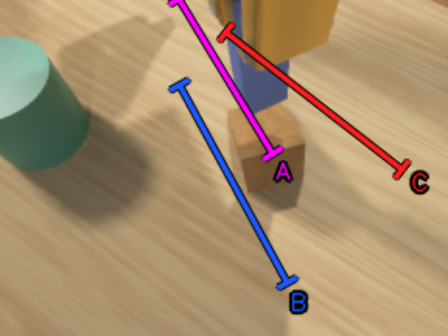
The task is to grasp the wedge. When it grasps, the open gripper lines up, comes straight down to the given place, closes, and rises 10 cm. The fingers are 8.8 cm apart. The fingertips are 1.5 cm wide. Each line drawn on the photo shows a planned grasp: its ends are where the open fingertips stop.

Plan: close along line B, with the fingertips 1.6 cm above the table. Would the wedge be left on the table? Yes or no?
Yes
